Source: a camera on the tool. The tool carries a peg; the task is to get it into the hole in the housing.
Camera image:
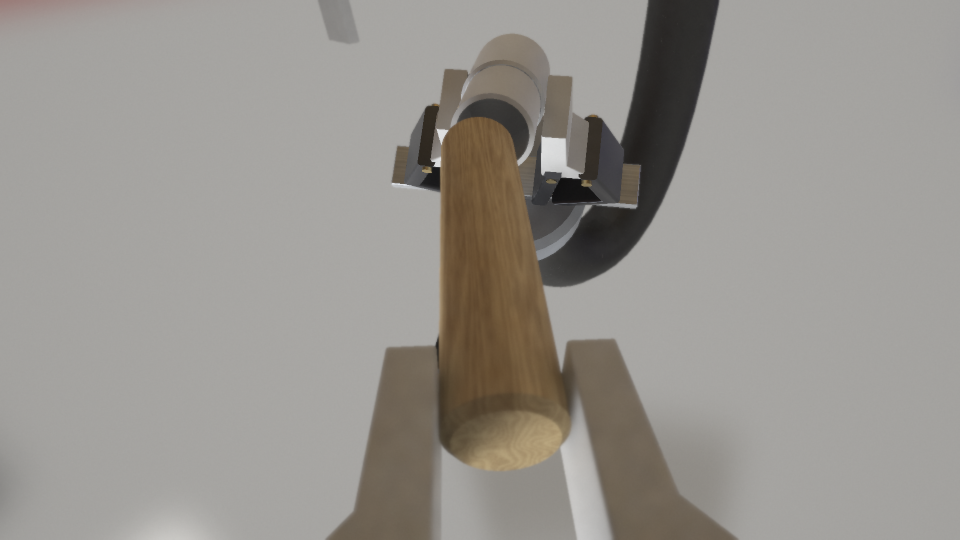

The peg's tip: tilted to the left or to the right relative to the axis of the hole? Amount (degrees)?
12° left
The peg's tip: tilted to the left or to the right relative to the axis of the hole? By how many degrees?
12° left
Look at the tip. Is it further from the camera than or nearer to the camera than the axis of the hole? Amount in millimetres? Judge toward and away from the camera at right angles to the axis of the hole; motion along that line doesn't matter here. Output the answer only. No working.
5.0 mm further
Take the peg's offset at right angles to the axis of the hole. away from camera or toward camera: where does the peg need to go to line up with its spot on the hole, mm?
toward camera, 5.0 mm
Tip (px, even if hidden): (477, 148)
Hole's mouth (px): (492, 135)
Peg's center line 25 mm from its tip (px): (481, 191)
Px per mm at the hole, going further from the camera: 2.9
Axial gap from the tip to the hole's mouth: 2.2 mm
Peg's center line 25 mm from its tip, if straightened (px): (462, 188)
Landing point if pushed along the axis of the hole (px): (478, 145)
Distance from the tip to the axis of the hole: 5.9 mm
